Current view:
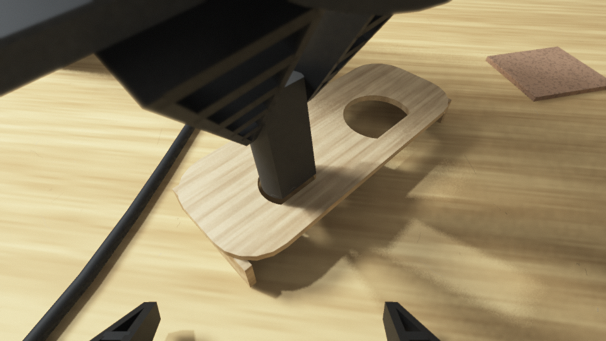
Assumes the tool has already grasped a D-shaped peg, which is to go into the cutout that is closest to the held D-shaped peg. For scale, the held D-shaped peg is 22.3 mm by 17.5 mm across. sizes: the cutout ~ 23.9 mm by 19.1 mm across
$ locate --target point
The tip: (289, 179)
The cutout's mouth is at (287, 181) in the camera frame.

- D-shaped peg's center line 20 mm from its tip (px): (280, 137)
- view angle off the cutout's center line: 40°
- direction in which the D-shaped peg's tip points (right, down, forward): [0.12, 0.76, 0.64]
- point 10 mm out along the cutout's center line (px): (286, 164)
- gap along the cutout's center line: 2.2 mm
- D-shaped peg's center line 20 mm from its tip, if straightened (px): (286, 142)
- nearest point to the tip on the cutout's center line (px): (286, 177)
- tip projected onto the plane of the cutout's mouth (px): (289, 182)
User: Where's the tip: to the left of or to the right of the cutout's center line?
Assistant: right
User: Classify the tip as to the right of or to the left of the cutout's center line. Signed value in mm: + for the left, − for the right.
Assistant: -0.8
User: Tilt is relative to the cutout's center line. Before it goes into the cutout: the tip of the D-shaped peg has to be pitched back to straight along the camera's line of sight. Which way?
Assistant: Away from the lens
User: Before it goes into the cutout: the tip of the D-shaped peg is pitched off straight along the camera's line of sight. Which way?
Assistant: Toward the lens
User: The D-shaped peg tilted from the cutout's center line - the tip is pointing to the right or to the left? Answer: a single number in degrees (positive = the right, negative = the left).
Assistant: 6
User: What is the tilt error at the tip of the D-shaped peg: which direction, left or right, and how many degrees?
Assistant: Right, 6°
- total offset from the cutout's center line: 1.2 mm
